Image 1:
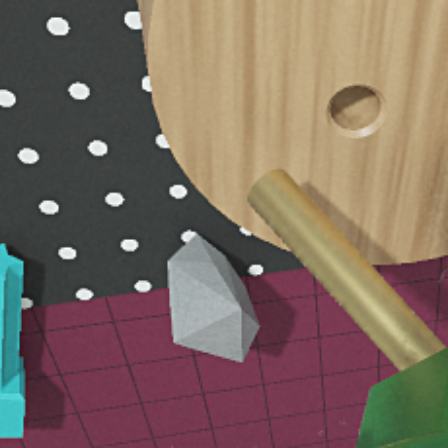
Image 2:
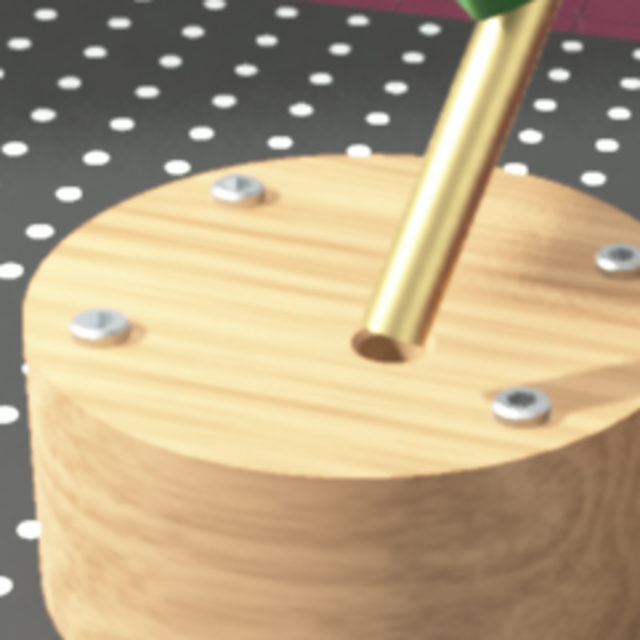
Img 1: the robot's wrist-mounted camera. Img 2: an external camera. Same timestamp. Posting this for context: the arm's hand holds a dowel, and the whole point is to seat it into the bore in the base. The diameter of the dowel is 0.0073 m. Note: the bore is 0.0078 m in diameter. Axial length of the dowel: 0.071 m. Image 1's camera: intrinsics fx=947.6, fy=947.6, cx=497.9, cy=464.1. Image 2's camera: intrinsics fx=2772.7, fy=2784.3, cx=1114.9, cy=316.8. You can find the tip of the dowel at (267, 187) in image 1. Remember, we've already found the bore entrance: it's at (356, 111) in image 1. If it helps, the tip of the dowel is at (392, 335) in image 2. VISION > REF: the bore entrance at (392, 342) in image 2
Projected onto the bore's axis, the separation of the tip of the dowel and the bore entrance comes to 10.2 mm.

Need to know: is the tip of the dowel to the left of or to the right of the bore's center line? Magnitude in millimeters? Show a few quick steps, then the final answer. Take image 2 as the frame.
Leading end at (392, 335), bore at (392, 342)
Gap along the axis ≈ 10.2 mm
Pushed straight in, it lands at (392, 416)
Its miss has a component of 0.9 px to the left
Scale that way ≈ 9.28 px/mm
Offset = 0.9 / 9.28 = 0.1 mm
Final answer: 0.1 mm left
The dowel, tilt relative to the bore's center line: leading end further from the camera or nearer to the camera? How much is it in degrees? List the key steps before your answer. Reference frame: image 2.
If it were straight, the dowel would be seen about 60° from end-on
It's seen about 86° from end-on
Its tail end leans 86 - 60 = 26° further from the camera, so its leading end points nearer to the camera
Final answer: 26° nearer
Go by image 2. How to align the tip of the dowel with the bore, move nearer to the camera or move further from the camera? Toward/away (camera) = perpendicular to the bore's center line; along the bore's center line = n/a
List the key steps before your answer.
Image 2: leading end at (392, 335), bore at (392, 342)
Image 1: leading end at (267, 187), bore at (356, 111)
Let g be the gap along the axis, d the offset away from image 2's camera, and s the offset to the right in image 2
s ≈ -0.1 mm
In image 2 it looks 0.8 mm out along the axis: 0.87 g + 0.5 d = 0.8
In image 1 it looks -15.9 mm across the axis (right is positive): 1.0 d + 0.01 s = -15.9
Solving: g = 10.1 mm, d = -15.9 mm
Final answer: Further
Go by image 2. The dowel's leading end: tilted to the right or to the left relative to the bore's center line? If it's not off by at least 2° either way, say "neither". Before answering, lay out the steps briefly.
Leading end at (392, 335)
30 mm back along its center line: (495, 73)
If it were straight, that would be at (391, 79)
The difference has a component of 105.7 px to the right
At about 9.83 px/mm, that's 105.7 / 9.83 = 10.8 mm
Its tail end leans asin(10.8 / 30) = 21° that way, so its leading end points to the left
Final answer: Left
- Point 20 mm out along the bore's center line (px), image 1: (385, 200)
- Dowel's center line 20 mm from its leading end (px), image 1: (356, 285)
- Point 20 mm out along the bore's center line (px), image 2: (392, 185)
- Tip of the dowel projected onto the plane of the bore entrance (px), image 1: (257, 143)
